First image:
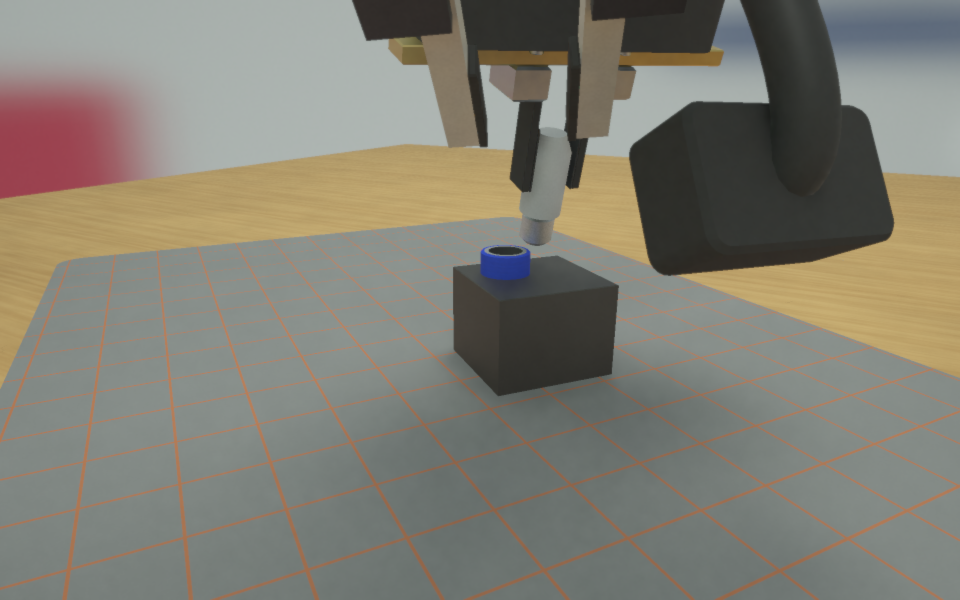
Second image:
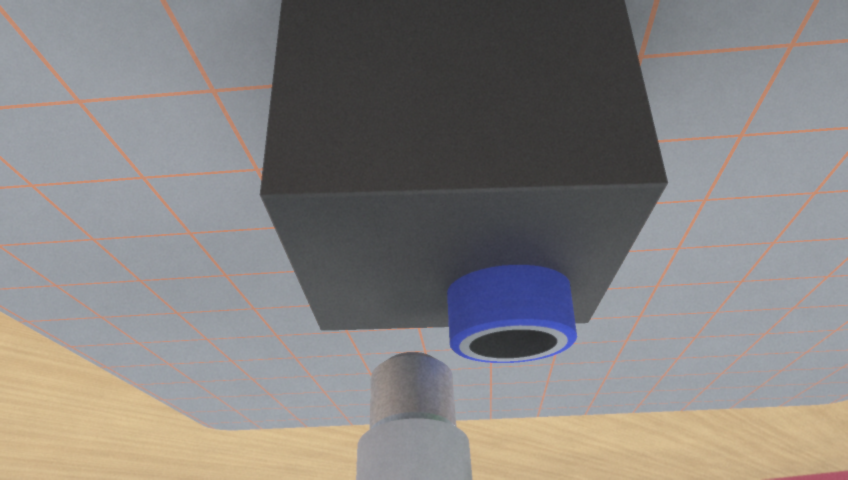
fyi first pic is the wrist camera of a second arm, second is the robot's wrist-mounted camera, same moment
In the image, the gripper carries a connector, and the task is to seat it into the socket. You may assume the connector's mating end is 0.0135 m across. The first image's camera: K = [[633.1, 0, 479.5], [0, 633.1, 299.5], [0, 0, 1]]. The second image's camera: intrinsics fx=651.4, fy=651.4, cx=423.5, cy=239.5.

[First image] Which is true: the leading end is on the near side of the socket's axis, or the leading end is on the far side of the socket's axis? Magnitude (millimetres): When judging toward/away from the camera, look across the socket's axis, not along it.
13.0 mm to the far side

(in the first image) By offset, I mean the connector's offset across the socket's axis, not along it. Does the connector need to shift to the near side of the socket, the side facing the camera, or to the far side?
near

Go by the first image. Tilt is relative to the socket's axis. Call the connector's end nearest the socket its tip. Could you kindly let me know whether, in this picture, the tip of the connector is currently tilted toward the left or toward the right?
The tip is tilted toward the left.

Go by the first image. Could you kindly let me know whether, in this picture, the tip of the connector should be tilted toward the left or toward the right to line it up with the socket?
The tip should be tilted toward the right.

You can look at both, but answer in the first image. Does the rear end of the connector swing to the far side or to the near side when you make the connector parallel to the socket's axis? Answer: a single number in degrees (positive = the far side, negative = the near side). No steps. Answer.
15

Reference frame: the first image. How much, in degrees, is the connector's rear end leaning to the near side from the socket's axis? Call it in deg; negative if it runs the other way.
15

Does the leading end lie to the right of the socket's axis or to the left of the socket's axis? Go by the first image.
right
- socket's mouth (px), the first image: [505, 250]
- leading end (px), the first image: [534, 240]
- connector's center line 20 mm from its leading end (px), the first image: [541, 197]
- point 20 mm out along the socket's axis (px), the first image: [506, 201]
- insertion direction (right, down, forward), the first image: [-0.01, 0.95, 0.33]
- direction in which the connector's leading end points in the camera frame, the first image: [-0.10, 0.82, 0.56]
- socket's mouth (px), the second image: [513, 344]
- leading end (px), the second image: [411, 368]
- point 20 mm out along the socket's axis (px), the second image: [525, 476]
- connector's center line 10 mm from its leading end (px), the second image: [412, 422]
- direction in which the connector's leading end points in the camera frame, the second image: [-0.04, -0.72, 0.70]
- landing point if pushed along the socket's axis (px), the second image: [411, 359]
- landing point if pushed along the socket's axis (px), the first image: [534, 243]
